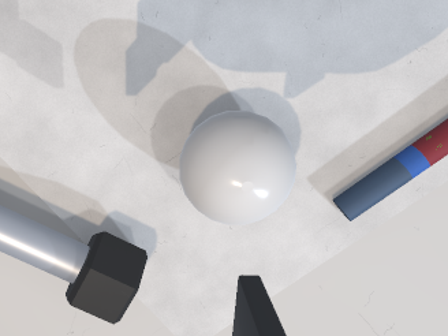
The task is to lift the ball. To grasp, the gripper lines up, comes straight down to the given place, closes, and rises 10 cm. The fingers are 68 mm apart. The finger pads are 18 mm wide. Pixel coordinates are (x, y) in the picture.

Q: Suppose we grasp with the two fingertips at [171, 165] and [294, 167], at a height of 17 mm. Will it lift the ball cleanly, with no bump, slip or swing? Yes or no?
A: Yes
